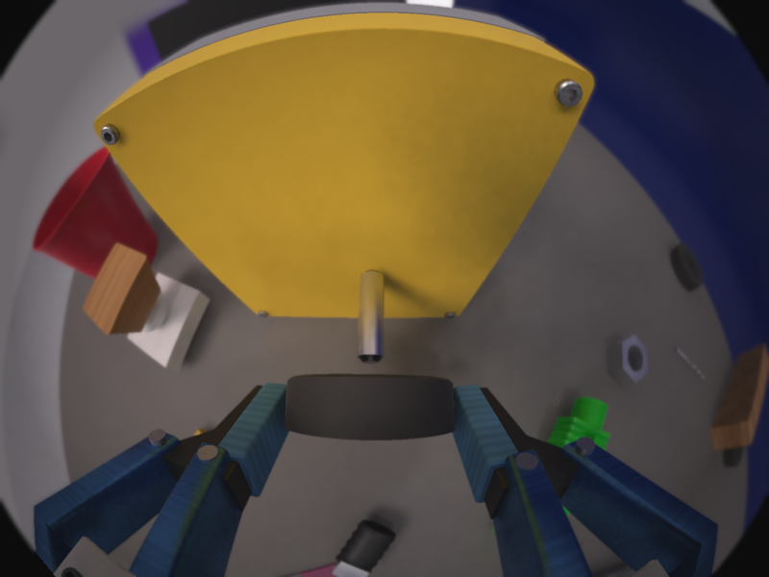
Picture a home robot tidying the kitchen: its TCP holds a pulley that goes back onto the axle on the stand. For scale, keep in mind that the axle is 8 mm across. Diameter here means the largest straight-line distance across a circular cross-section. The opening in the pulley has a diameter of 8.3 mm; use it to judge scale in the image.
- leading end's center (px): (370, 384)
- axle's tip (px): (370, 362)
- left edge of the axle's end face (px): (362, 362)
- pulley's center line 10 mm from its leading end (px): (369, 418)
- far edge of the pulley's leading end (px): (370, 390)
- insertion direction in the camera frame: [0.00, -0.90, 0.43]
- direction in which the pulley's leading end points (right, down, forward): [0.00, -0.90, 0.43]
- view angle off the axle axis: 80 deg
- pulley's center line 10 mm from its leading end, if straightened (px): (369, 418)
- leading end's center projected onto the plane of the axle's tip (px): (370, 362)

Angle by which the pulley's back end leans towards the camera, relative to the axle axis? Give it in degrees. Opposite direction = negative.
0
